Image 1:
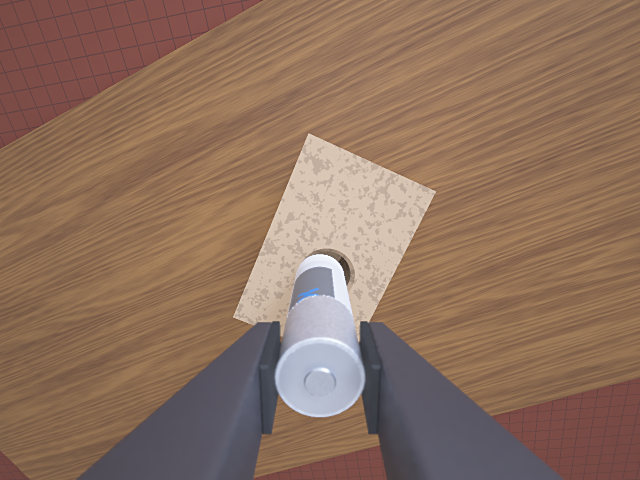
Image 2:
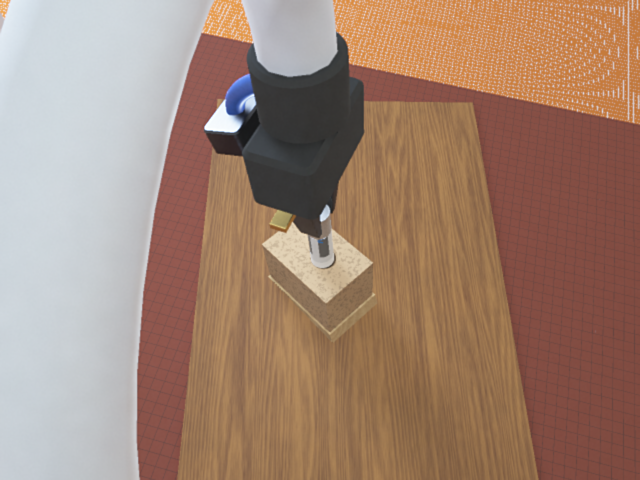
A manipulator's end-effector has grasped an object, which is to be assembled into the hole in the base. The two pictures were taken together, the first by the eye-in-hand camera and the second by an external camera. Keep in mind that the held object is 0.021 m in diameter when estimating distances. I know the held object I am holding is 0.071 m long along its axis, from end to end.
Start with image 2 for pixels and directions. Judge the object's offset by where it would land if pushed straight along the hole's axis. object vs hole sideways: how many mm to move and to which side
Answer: 2 mm, right
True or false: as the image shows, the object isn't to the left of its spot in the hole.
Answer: False
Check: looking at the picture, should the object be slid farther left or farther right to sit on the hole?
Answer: Farther right
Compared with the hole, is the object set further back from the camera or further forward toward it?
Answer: Further forward
